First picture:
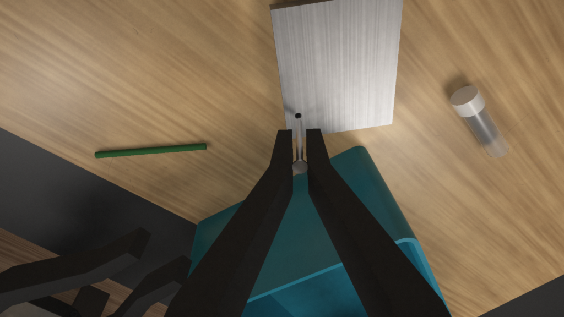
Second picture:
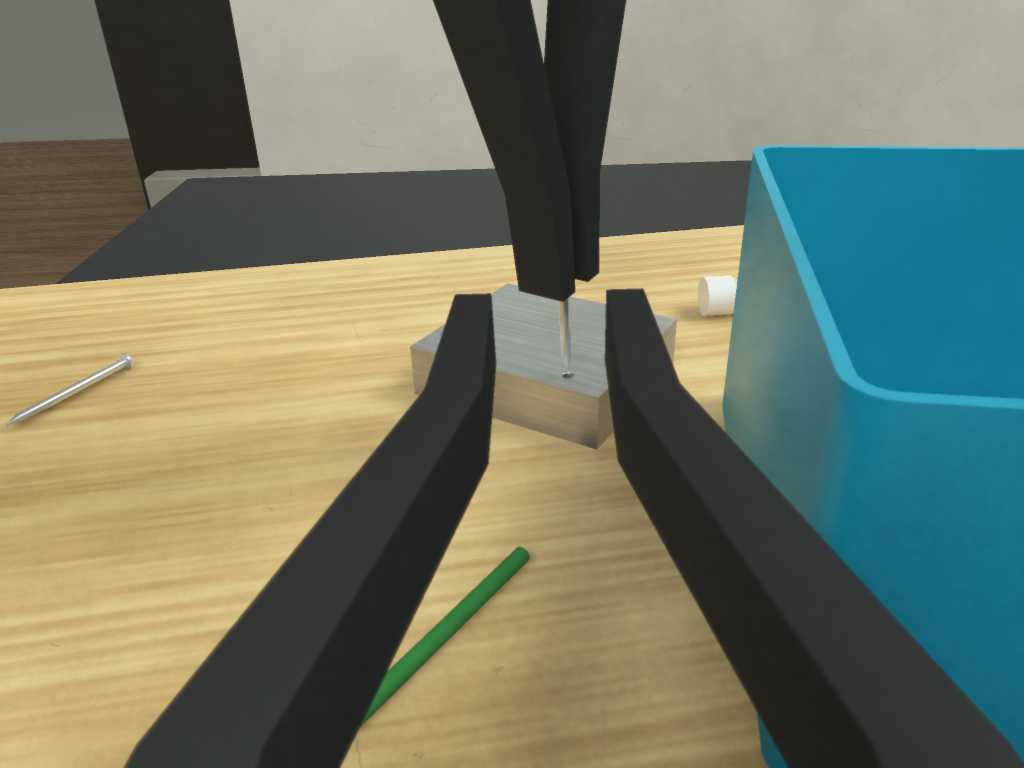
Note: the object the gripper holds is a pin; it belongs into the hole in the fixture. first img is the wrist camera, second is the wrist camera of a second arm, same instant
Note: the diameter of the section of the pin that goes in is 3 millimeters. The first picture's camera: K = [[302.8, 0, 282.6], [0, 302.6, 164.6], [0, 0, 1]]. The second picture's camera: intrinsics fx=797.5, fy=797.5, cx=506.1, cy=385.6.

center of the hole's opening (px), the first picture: (298, 115)
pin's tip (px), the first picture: (298, 117)
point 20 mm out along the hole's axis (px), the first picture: (302, 133)
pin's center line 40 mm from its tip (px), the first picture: (299, 158)
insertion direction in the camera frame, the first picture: [-0.07, -0.57, 0.82]
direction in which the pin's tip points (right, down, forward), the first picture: [0.03, -0.57, 0.82]
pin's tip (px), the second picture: (567, 368)
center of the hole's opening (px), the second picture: (567, 375)
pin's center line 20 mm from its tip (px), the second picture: (564, 308)
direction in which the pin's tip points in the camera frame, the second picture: [0.09, 0.82, 0.56]
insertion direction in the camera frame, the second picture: [0.03, 0.87, 0.49]
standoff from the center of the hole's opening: 2.4 mm
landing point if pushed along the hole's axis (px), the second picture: (567, 375)
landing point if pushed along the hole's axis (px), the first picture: (298, 115)

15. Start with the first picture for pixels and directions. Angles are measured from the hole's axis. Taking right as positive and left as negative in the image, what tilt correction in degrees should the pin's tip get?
-6°

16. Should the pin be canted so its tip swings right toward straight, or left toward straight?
Left

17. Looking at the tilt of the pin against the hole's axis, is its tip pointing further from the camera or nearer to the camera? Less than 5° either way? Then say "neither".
neither

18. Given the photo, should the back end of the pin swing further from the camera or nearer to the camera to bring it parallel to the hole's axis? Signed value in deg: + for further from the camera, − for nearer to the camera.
2
